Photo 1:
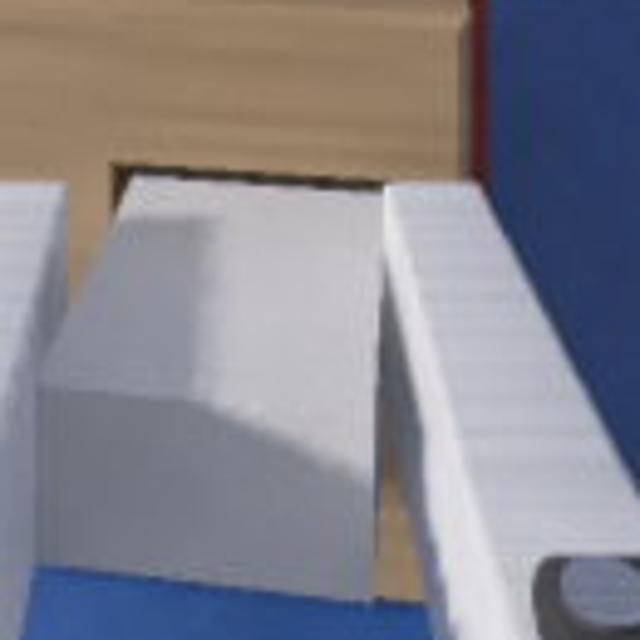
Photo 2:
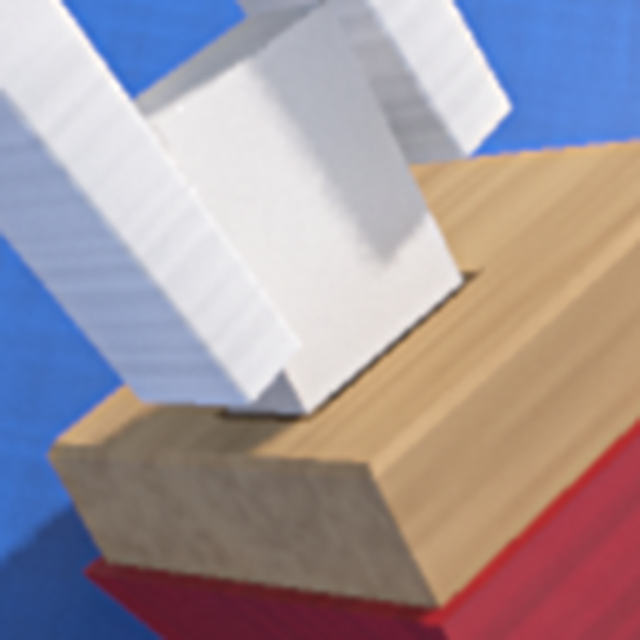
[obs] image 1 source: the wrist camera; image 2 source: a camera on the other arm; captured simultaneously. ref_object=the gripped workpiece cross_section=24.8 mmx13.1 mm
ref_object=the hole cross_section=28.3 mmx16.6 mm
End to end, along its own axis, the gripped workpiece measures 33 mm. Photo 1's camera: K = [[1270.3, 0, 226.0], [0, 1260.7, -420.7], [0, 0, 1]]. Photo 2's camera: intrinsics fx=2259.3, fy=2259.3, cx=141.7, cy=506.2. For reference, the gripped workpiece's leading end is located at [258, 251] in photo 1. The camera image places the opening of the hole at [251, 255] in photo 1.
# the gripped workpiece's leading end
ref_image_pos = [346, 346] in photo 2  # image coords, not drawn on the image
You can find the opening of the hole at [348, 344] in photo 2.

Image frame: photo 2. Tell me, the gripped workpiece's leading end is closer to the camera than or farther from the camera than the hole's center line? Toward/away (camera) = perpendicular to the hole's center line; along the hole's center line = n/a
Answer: closer

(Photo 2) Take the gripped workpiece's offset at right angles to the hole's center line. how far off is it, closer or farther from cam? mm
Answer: closer, 0.9 mm
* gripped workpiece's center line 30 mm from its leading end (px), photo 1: [207, 461]
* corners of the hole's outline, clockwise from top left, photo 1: [110, 161], [397, 181], [397, 353], [109, 328]
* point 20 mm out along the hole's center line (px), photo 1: [220, 382]
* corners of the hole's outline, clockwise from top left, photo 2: [211, 418], [382, 274], [485, 269], [309, 422]
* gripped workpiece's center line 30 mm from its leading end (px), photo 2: [220, 95]
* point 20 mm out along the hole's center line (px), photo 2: [265, 181]
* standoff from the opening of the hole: 0.02 cm
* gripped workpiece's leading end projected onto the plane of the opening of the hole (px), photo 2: [347, 348]
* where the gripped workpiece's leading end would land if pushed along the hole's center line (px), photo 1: [258, 250]
